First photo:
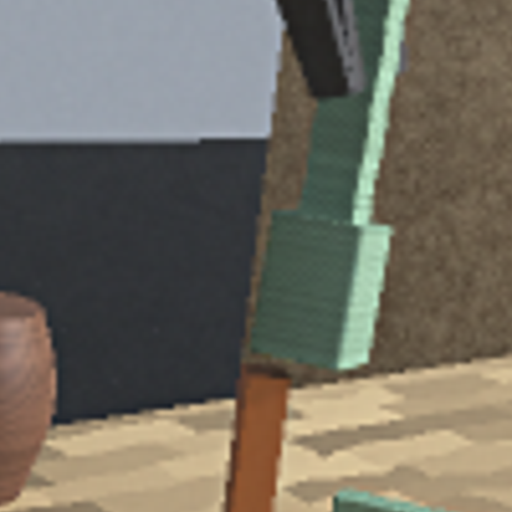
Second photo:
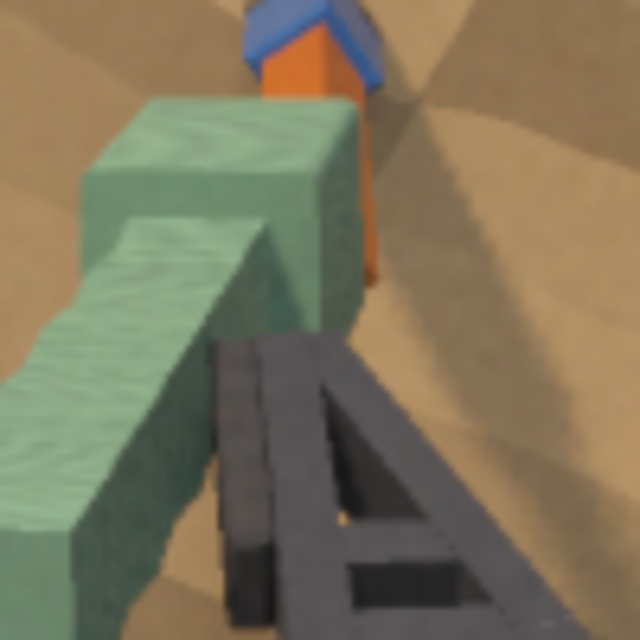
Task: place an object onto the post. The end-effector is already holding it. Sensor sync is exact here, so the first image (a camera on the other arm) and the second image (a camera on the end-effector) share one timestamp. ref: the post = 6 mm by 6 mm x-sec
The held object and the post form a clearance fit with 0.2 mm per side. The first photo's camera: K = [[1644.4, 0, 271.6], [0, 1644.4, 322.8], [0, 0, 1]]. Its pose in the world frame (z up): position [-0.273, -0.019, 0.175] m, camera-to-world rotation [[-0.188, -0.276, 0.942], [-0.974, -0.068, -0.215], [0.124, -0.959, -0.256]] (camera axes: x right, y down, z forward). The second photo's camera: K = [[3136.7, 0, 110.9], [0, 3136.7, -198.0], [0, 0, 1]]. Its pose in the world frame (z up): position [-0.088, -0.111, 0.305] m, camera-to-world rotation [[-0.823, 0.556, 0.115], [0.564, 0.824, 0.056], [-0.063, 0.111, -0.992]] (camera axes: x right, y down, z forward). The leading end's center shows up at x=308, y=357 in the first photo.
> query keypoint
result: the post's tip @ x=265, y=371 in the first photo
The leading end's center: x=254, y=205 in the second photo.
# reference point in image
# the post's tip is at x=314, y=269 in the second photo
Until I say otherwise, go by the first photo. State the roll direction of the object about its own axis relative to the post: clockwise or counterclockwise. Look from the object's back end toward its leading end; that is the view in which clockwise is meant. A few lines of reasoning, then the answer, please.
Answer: Across its leading end, its midline runs from x=263, y=347 to x=354, y=368
Matched to the post, that would run from x=261, y=351 to x=355, y=364
So it's rolled about 33° clockwise
=> clockwise

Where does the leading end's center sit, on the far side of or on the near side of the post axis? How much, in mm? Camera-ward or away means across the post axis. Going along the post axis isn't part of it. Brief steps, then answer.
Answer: The first photo: leading end at x=308, y=357, post at x=265, y=371
The second photo: leading end at x=254, y=205, post at x=314, y=269
Let g be the gap along the axis, d the offset away from the first photo's camera, and s the offset to the right in the first photo
s ≈ 5.7 mm
In the first photo it looks 2.6 mm out along the axis: 0.96 g + 0.28 d = 2.6
In the second photo it looks -3.7 mm across the axis (right is positive): -0.94 d - 0.35 s = -3.7
Solving: g = 2.2 mm, d = 1.8 mm
=> far side, 1.8 mm

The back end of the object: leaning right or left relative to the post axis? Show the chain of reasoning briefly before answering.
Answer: Leading end at x=308, y=357
30 mm back along its center line: x=346, y=145
If it were straight, that would be at x=337, y=146
The difference has a component of 9.4 px right
At about 7.32 px/mm, that's 9.4 / 7.32 = 1.3 mm
Its back end leans asin(1.3 / 30) = 2° that way, so its leading end points left
=> right

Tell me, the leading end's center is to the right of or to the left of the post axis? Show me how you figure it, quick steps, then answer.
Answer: Leading end at x=308, y=357, post at x=265, y=371
Gap along the axis ≈ 2.2 mm
Pushed straight on, it lands at x=306, y=372
Its miss has a component of 40.5 px right
Scale that way ≈ 7.14 px/mm
Offset = 40.5 / 7.14 = 5.7 mm
=> right

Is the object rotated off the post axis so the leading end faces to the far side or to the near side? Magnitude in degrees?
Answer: near side, 8 degrees

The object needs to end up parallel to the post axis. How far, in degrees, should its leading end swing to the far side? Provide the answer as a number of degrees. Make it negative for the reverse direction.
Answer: 8

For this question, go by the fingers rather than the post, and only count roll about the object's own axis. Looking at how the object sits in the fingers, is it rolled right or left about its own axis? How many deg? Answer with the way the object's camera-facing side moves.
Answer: 0 degrees
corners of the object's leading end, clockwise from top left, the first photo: x=246, y=351, x=279, y=343, x=368, y=363, x=339, y=372
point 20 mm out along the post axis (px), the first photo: x=283, y=231
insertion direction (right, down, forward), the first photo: [-0.12, 0.96, 0.26]
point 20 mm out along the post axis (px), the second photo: x=314, y=359
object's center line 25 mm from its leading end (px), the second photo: x=183, y=315
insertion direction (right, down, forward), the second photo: [0.06, -0.11, 0.99]
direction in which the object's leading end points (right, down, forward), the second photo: [0.20, -0.12, 0.97]
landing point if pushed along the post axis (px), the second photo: x=255, y=197

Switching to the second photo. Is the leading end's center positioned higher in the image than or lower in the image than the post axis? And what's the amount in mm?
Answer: higher, 4.6 mm
